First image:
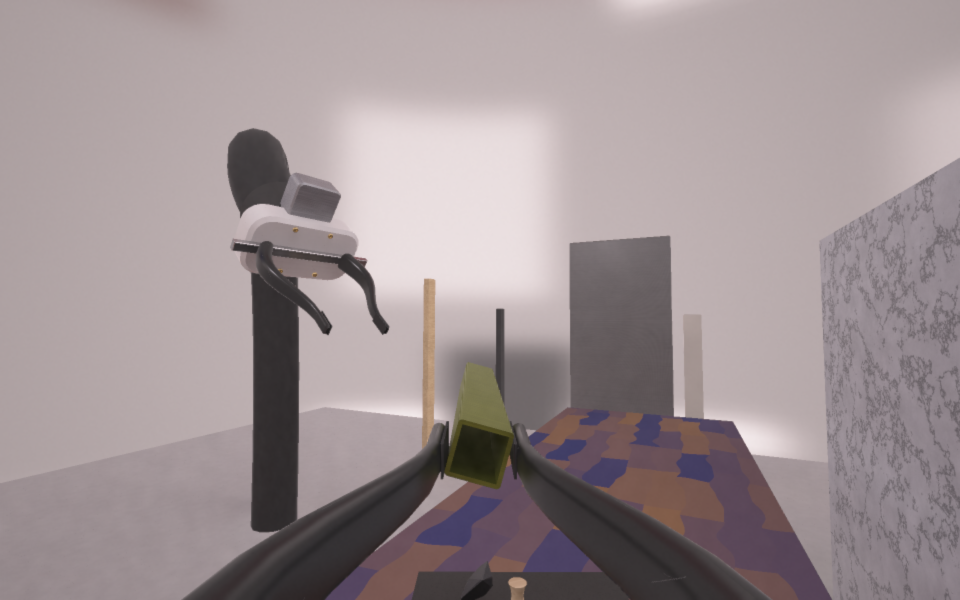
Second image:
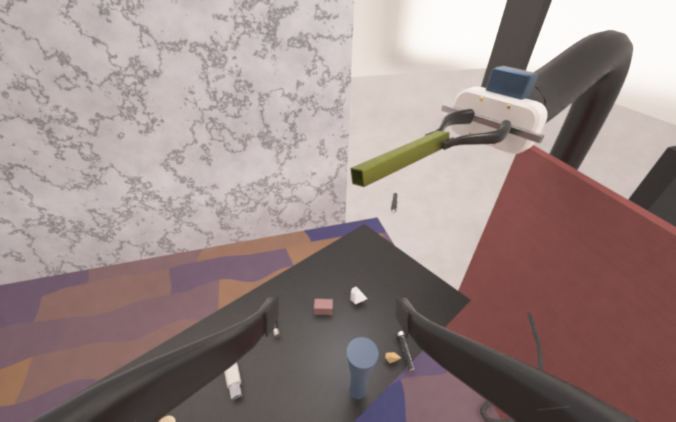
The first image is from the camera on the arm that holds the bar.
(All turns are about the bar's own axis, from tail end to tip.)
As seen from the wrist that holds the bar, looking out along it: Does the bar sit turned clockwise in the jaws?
Yes
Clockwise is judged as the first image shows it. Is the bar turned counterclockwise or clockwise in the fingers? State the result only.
Clockwise
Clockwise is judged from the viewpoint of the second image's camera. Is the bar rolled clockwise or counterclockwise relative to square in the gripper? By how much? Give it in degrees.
Counterclockwise, 15°
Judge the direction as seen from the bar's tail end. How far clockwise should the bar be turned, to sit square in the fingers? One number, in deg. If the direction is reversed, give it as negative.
-15
